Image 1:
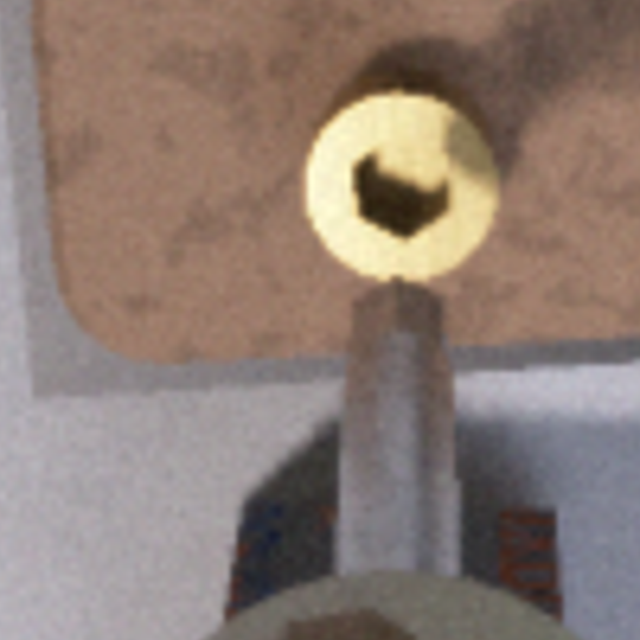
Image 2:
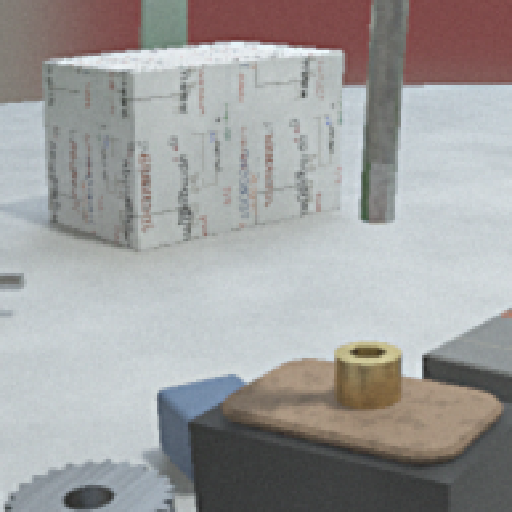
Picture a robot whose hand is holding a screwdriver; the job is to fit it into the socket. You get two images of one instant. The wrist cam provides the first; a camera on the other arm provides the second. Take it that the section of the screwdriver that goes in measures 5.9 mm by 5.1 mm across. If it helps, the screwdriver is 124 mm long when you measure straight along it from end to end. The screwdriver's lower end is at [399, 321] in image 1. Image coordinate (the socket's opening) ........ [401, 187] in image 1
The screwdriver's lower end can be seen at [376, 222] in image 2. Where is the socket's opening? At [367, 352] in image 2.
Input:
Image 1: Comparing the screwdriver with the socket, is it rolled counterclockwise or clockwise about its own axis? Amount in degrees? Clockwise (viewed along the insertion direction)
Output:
0°
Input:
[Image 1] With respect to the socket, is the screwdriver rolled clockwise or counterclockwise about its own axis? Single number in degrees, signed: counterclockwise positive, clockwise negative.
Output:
0
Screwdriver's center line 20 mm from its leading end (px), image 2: [383, 100]
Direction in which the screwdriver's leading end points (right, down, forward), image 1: [-0.08, -0.35, 0.93]
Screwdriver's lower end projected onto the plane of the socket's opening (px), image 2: [375, 347]
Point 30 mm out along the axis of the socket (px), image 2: [369, 176]
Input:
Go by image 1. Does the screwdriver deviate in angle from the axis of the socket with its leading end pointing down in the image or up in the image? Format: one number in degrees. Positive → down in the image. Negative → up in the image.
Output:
-4
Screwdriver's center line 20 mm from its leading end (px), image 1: [398, 446]
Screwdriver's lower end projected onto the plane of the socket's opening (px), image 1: [404, 230]
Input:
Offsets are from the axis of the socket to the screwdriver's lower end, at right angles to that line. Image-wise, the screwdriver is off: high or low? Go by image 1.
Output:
Low
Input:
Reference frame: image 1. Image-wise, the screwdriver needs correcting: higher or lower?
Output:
Higher
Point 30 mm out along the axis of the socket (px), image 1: [394, 312]
